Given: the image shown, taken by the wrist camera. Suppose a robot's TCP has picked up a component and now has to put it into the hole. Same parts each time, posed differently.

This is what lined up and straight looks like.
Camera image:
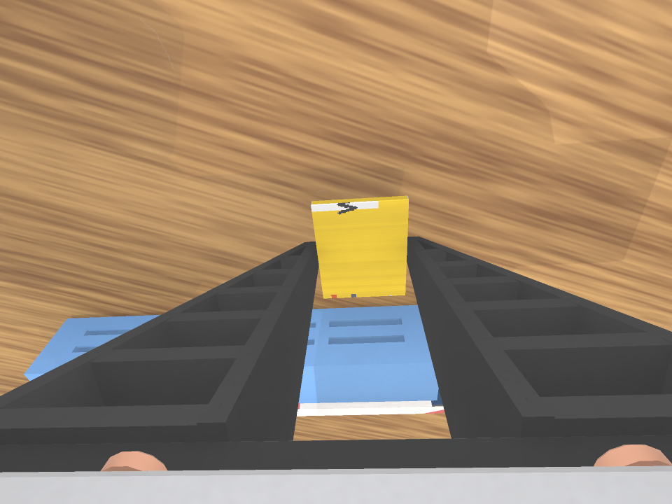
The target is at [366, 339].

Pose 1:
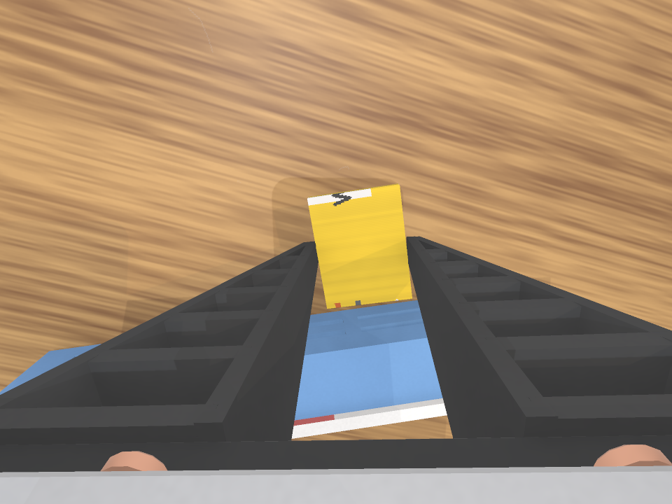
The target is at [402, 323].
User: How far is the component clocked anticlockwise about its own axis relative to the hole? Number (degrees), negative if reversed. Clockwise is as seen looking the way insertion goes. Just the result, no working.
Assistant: -7.9
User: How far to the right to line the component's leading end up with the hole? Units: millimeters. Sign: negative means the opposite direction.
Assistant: 8.9
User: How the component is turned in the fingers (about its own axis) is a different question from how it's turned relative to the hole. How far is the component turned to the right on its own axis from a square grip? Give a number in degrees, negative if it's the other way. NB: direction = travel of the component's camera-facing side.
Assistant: -0.5
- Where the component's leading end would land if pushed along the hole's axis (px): [372, 332]
